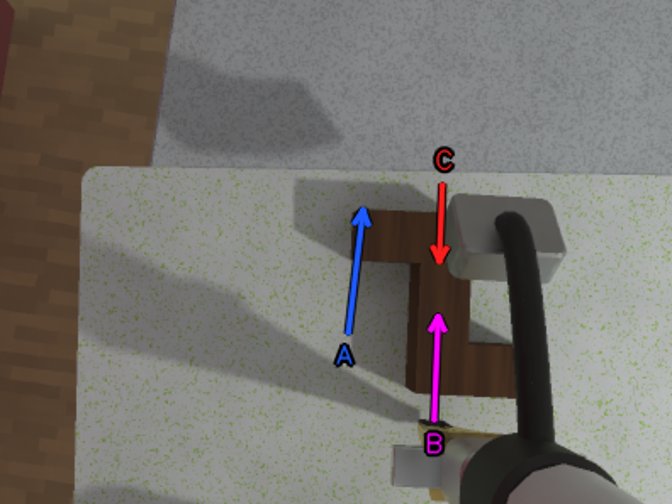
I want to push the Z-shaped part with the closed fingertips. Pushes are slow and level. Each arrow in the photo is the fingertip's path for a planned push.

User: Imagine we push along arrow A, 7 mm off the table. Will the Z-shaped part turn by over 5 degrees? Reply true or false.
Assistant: true
